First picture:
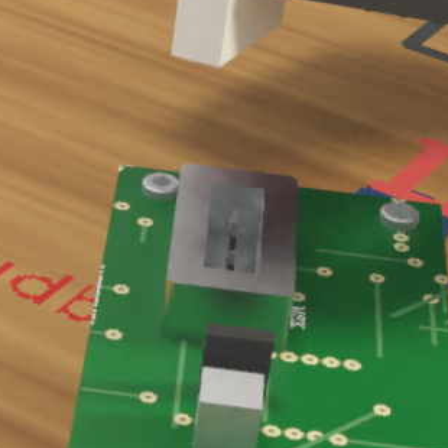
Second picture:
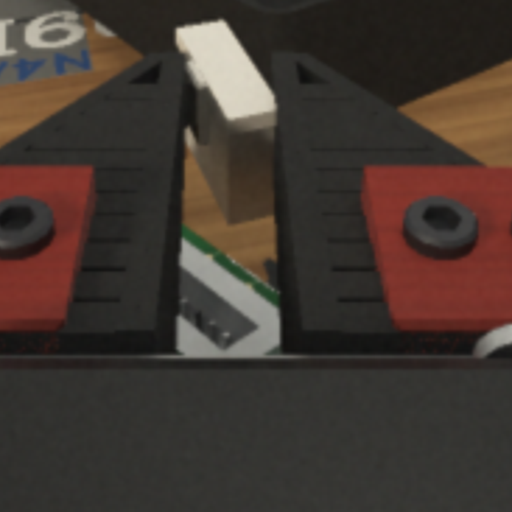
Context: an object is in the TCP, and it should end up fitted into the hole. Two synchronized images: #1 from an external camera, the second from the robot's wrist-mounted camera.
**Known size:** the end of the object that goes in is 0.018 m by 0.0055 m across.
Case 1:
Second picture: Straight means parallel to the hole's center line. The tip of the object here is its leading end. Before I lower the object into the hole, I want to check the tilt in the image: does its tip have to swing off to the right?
Yes
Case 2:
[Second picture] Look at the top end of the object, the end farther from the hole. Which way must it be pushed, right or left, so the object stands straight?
Left
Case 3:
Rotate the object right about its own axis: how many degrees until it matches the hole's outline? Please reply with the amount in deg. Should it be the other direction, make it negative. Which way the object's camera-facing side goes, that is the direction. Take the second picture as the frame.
21
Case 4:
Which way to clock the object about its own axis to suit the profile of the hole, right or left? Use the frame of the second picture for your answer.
right
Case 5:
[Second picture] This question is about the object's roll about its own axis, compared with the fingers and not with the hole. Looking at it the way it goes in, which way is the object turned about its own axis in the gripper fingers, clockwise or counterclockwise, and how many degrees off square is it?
19° counterclockwise
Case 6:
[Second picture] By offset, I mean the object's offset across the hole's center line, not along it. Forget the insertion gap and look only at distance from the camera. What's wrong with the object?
Too close to the camera.
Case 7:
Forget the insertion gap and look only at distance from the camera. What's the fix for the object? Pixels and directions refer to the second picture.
Move it away from the camera.
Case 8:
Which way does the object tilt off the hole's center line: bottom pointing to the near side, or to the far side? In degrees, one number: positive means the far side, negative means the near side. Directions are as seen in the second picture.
6
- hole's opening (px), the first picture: (235, 226)
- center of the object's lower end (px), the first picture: (227, 41)
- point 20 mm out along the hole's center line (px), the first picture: (259, 65)
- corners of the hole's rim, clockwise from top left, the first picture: (212, 182), (264, 188), (259, 274), (203, 267)
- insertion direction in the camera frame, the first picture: [-0.08, 0.81, 0.58]
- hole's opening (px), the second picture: (196, 302)
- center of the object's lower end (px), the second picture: (226, 175)
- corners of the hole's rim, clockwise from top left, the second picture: (137, 279), (173, 259), (260, 327), (223, 351)
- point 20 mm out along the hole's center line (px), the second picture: (182, 175)
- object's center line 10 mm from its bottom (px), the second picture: (225, 107)
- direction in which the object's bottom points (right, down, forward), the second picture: [0.00, 0.85, 0.53]
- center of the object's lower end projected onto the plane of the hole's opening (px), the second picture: (237, 304)
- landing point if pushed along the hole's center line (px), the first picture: (205, 204)
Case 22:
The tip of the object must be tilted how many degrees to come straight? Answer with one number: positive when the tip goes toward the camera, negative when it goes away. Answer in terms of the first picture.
-7°
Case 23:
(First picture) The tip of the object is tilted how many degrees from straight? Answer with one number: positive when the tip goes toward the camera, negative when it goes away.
+7°
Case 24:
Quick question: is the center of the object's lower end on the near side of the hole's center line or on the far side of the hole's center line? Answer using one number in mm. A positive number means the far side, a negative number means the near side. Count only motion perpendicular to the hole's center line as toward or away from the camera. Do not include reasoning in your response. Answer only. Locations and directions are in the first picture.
4.0
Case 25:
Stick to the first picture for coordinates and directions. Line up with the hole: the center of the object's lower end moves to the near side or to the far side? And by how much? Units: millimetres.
4.0 mm to the near side
